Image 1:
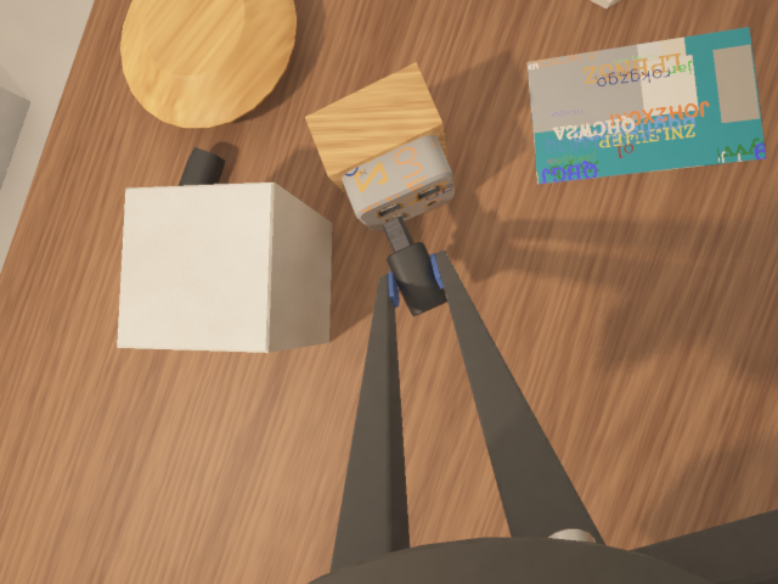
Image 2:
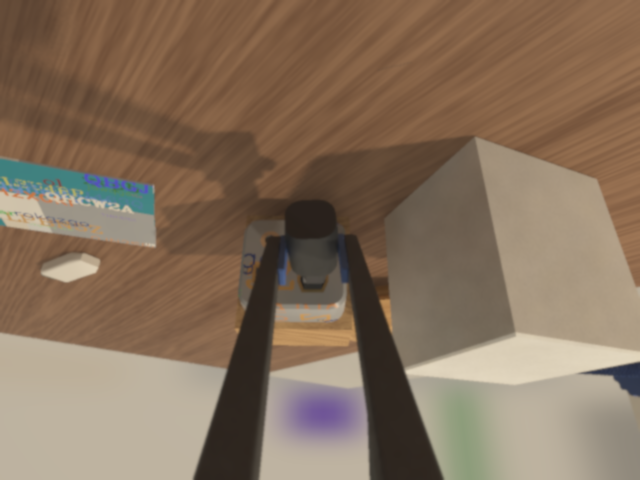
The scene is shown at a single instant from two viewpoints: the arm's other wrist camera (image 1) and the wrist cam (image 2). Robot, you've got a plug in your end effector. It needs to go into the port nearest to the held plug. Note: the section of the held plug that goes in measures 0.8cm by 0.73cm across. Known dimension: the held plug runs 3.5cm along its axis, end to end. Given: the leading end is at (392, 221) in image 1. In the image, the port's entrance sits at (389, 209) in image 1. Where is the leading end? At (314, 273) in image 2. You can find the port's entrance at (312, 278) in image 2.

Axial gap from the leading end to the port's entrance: 4.5 mm
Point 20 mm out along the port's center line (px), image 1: (409, 259)
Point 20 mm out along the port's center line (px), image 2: (312, 253)
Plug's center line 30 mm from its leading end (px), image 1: (424, 295)
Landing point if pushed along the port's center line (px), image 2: (315, 278)
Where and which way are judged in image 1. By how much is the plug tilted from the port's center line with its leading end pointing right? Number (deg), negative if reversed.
-2
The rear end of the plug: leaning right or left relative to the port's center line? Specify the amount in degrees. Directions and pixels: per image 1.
Right, 2 deg
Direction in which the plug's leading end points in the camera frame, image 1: [-0.40, -0.91, 0.11]
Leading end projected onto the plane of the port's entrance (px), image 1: (387, 210)
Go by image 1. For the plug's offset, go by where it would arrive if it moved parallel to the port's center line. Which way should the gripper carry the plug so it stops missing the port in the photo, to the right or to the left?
It should carry it to the right.
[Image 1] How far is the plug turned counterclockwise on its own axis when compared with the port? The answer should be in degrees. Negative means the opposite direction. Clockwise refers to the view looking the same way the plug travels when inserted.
2
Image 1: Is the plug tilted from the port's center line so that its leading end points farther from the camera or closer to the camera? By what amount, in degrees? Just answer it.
Closer, 1 deg
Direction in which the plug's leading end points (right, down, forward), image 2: [0.02, 0.48, 0.88]
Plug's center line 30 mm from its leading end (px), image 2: (311, 228)
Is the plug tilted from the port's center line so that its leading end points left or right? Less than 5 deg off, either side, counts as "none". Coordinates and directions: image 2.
none
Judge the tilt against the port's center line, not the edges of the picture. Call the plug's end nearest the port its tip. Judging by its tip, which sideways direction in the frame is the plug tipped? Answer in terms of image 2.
Right
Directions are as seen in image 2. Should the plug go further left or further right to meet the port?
left
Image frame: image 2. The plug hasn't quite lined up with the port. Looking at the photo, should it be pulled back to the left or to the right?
It should be pulled back to the left.
